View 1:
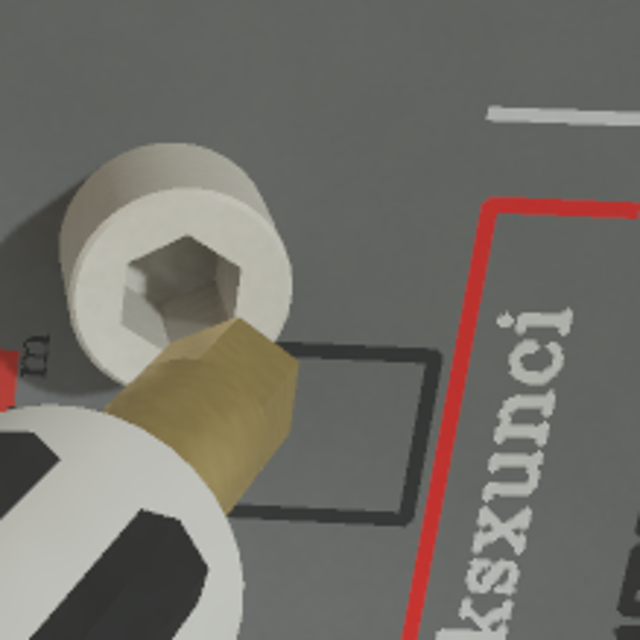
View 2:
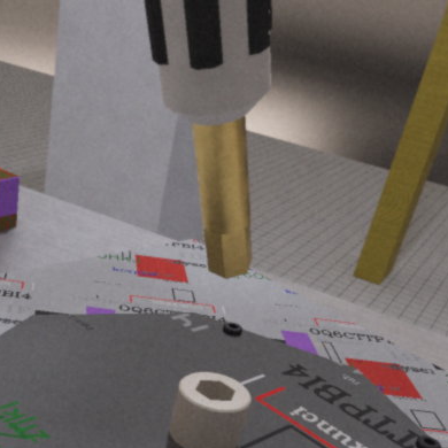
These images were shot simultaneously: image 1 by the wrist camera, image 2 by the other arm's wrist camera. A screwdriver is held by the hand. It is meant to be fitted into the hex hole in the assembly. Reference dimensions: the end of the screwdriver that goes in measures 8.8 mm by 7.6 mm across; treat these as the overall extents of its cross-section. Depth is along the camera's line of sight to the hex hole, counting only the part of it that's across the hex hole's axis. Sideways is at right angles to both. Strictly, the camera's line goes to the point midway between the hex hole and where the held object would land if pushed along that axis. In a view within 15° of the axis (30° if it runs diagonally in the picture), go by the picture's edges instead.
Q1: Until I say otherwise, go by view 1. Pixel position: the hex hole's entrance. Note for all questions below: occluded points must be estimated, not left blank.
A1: (180, 296)

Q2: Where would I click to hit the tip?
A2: (232, 384)

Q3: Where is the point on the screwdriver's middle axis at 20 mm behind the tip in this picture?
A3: (140, 490)

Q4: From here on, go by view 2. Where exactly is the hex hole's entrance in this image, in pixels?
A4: (215, 390)

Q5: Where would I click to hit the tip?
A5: (230, 267)

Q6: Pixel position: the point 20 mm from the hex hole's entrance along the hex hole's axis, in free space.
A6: (237, 303)

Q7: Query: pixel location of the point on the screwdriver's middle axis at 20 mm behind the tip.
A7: (222, 169)

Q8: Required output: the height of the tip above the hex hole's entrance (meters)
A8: 0.026 m

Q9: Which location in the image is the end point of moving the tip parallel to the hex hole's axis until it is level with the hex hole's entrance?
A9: (202, 381)

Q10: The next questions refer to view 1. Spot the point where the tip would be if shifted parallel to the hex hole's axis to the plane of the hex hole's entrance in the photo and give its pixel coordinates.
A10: (185, 244)

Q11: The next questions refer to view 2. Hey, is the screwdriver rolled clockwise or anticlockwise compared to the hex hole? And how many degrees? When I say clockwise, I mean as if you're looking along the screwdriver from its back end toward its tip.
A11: Anticlockwise, 0.8°

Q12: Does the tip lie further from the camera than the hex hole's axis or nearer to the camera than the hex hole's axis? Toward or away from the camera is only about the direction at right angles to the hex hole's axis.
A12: Further

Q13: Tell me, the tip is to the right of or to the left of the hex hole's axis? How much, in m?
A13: Left, 0.003 m

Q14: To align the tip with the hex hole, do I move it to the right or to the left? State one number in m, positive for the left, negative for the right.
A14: -0.003

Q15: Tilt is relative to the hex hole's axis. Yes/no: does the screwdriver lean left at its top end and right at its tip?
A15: yes

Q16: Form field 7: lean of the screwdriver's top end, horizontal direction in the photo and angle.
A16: Left, 15.3°

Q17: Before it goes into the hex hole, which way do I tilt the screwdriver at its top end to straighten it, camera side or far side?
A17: Far side

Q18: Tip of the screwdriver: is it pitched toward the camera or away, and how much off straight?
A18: Away, 15.4°

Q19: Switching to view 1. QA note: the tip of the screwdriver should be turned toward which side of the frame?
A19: Left

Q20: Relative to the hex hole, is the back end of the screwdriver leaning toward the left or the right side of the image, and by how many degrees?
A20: Toward the left side, 18.0 degrees
